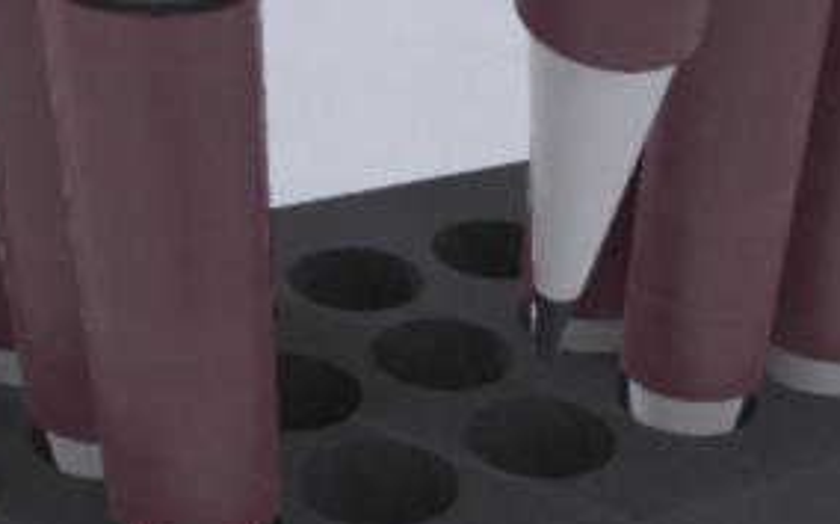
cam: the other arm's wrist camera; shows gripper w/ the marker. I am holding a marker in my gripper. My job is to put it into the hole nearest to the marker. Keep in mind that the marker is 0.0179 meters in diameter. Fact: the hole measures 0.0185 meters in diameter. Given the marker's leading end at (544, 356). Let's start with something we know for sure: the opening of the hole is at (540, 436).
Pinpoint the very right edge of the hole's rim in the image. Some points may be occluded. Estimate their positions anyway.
(616, 444)
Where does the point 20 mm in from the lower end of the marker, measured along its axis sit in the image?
(571, 211)
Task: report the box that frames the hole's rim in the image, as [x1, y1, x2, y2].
[463, 397, 616, 479]
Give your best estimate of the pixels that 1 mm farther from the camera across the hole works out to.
4.4
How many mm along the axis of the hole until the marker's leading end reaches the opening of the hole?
10.4 mm
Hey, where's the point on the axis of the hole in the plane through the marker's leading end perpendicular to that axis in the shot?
(546, 356)
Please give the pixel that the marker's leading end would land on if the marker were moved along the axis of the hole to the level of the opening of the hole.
(537, 436)
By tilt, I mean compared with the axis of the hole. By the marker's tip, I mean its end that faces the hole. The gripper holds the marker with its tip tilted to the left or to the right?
The tip is tilted to the left.
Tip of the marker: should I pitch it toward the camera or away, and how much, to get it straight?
Toward, 15.0°
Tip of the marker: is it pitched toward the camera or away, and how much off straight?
Away, 15.0°
